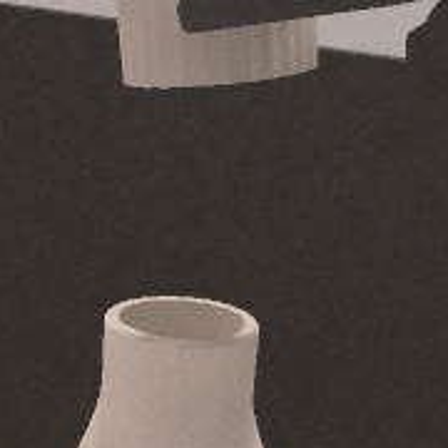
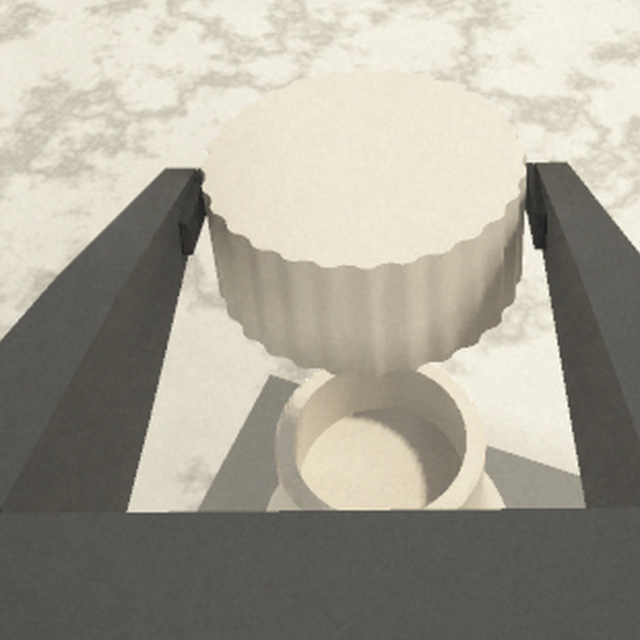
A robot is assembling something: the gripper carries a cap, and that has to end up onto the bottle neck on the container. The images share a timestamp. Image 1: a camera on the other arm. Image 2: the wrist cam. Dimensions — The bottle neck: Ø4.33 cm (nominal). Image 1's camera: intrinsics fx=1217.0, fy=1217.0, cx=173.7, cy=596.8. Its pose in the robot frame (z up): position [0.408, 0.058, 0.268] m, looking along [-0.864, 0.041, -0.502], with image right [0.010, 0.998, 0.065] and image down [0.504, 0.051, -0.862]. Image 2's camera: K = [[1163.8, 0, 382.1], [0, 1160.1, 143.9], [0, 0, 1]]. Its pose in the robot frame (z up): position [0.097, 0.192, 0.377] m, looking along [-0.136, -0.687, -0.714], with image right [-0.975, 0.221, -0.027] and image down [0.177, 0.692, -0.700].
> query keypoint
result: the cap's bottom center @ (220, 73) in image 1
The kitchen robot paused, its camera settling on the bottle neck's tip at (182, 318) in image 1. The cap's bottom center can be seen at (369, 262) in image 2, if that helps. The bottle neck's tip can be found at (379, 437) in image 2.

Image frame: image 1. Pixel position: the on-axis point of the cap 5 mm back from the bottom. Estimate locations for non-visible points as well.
(218, 51)
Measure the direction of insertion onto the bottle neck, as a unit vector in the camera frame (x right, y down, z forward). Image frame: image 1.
[-0.07, 0.86, 0.50]
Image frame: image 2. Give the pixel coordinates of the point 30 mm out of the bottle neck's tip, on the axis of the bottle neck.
(375, 354)
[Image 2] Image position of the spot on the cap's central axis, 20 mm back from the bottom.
(364, 164)
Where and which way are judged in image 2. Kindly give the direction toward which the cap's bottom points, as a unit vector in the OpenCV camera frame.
[0.04, 0.80, 0.60]
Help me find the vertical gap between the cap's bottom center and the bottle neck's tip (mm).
64 mm
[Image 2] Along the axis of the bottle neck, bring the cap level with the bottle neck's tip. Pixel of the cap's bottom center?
(381, 461)
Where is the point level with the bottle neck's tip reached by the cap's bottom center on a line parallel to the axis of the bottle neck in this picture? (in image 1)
(201, 320)
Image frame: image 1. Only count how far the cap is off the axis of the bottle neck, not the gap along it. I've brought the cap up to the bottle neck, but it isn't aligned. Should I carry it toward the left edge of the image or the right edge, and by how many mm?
The left edge, 5 mm
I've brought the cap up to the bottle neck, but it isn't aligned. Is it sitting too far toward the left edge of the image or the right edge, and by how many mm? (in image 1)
The right edge, 5 mm
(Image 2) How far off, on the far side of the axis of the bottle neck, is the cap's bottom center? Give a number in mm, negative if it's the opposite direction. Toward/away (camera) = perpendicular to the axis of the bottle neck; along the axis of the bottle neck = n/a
-5
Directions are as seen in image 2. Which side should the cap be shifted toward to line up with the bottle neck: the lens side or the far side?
the far side
